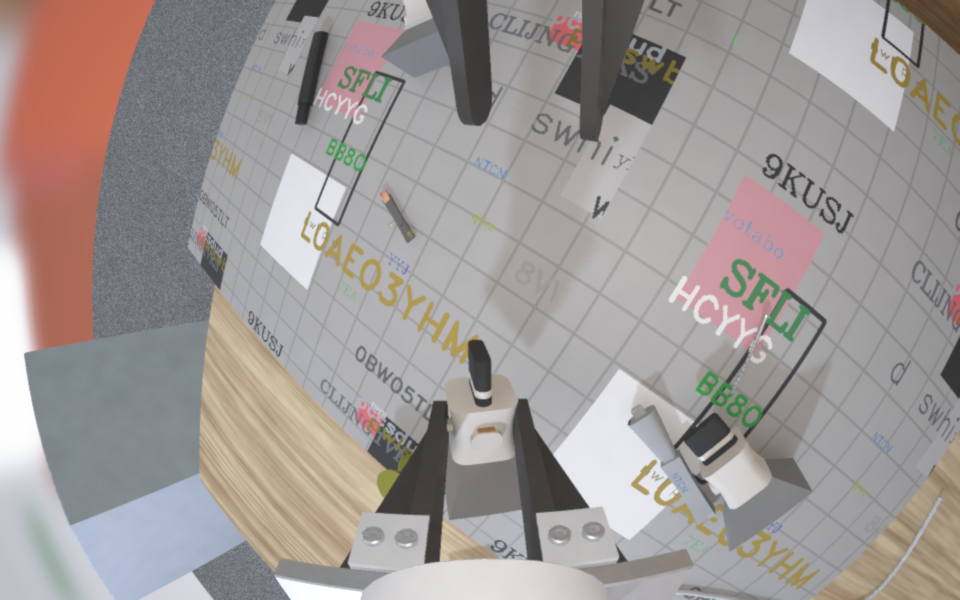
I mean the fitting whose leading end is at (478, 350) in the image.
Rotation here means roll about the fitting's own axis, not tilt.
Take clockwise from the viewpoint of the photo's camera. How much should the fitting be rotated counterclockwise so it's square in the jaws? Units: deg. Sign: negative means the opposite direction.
-9
